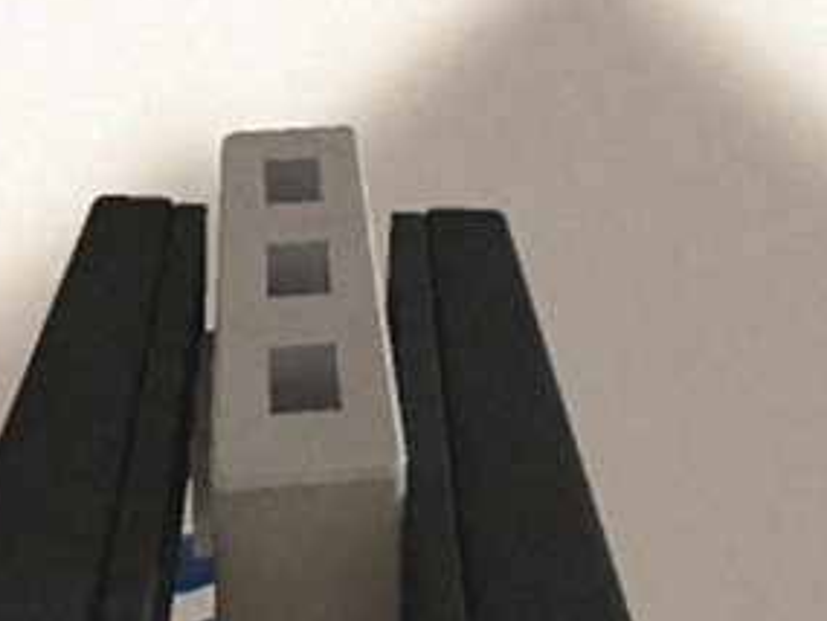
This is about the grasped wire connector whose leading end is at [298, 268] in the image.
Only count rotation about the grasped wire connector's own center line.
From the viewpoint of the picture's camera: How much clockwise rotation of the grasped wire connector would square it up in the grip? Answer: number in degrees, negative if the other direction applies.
5
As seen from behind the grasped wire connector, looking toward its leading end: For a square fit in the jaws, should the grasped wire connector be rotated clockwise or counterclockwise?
Counterclockwise
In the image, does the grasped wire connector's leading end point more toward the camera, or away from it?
Toward
